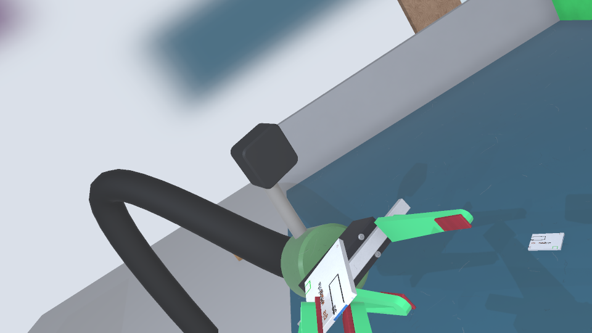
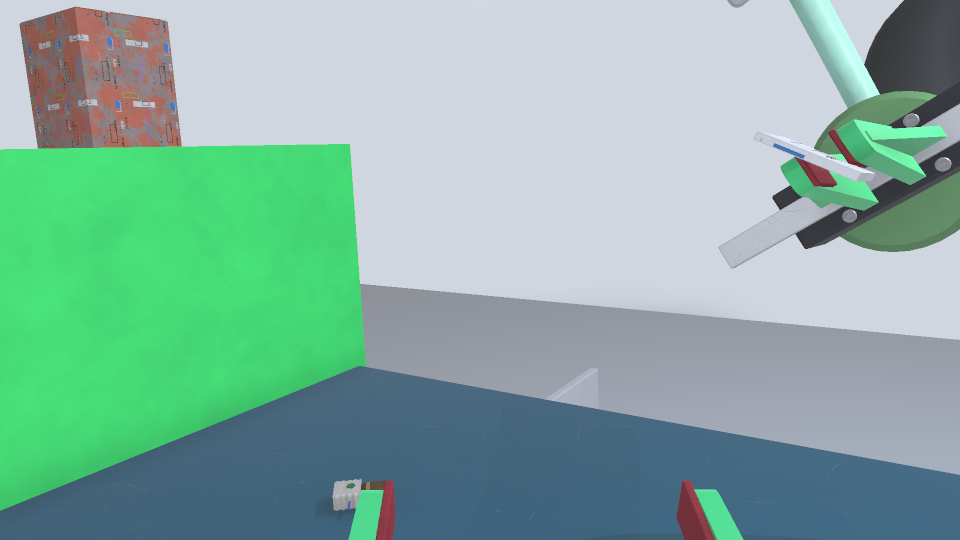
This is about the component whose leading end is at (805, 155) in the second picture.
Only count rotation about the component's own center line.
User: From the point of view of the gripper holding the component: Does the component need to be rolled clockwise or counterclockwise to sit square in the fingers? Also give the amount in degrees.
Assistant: 32° counterclockwise
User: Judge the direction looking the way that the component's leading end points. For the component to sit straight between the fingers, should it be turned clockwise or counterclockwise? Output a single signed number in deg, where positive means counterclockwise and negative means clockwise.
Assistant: 32
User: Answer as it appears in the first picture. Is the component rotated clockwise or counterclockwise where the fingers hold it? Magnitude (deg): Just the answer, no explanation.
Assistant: 32° clockwise
